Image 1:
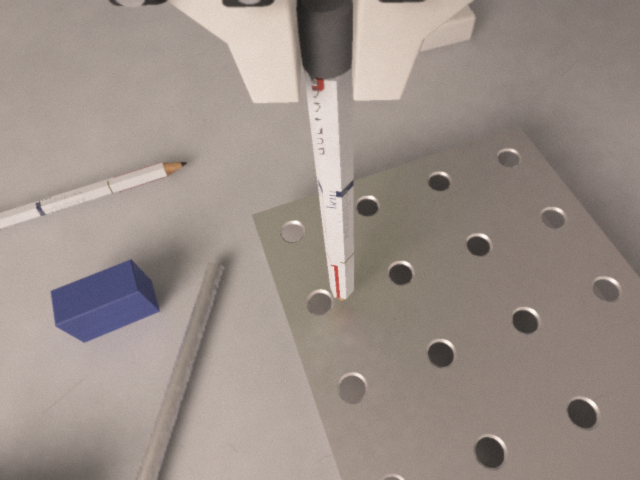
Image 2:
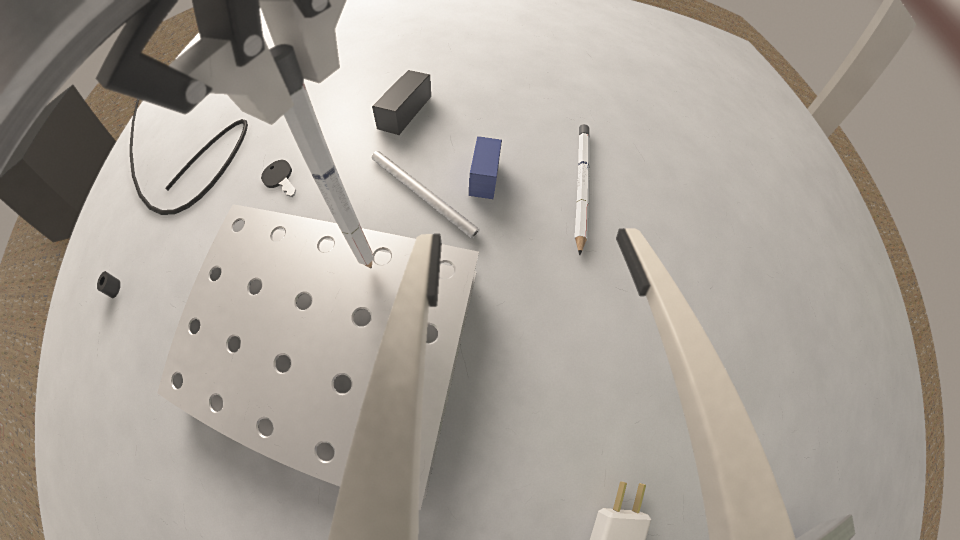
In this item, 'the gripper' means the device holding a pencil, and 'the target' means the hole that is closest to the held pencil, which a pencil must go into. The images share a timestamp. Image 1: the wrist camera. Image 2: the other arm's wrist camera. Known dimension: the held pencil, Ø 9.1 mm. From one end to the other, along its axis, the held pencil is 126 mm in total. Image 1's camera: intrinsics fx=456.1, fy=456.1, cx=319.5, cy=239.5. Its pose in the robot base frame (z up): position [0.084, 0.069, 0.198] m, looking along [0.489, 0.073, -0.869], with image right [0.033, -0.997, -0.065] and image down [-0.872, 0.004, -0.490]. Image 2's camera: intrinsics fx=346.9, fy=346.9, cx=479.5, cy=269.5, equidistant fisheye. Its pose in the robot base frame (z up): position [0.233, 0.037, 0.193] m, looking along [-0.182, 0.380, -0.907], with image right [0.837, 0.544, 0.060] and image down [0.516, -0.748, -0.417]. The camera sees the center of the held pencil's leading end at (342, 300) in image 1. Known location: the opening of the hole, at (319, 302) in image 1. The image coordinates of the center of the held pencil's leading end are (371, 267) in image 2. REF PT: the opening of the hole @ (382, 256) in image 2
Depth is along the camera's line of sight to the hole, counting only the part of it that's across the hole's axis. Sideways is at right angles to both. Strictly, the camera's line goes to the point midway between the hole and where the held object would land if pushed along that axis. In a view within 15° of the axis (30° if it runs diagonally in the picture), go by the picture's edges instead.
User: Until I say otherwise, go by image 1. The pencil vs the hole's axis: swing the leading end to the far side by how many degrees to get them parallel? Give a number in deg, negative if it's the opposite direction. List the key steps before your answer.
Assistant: Leading end at (342, 300)
50 mm back along its center line: (338, 238)
If it were straight, that would be at (339, 238)
The difference has a component of 0.6 px to the near side
At about 2.9 px/mm, that's 0.6 / 2.9 = 0.2 mm
Its top leans asin(0.2 / 50) = 0° that way
=> 0

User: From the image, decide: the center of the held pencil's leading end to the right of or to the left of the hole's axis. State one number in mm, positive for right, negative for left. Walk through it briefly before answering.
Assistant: Leading end at (342, 300), hole at (319, 302)
Gap along the axis ≈ 1.7 mm
Pushed straight in, it lands at (342, 302)
Its miss has a component of 23.0 px right
Scale that way ≈ 2.5 px/mm
Offset = 23.0 / 2.5 = 9.2 mm
=> 9.2
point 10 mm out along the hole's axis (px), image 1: (317, 292)
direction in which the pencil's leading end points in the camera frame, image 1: [0.07, 0.49, 0.87]
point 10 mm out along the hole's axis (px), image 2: (378, 247)
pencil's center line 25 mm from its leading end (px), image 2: (359, 245)
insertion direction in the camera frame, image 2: [-0.06, 0.42, 0.91]
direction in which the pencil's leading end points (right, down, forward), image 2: [-0.06, 0.42, 0.91]
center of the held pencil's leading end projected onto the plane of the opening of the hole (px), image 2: (371, 269)
